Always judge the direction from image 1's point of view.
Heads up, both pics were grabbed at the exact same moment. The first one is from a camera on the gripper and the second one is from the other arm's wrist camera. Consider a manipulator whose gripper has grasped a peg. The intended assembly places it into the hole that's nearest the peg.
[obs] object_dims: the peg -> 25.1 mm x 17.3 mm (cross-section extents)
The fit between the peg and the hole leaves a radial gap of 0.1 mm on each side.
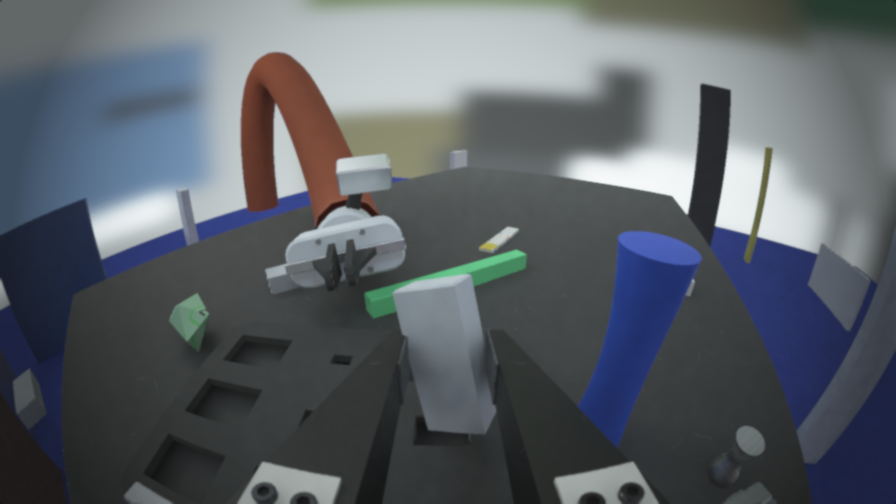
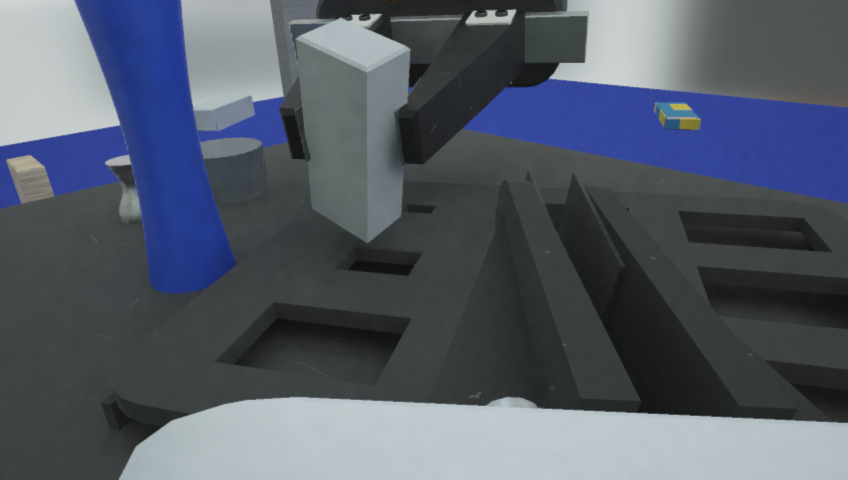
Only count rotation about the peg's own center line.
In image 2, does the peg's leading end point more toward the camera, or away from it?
away
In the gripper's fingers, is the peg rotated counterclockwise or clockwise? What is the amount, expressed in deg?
clockwise, 23 degrees
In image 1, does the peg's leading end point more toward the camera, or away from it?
away
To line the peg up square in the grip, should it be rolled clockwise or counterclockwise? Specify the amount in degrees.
counterclockwise, 23 degrees
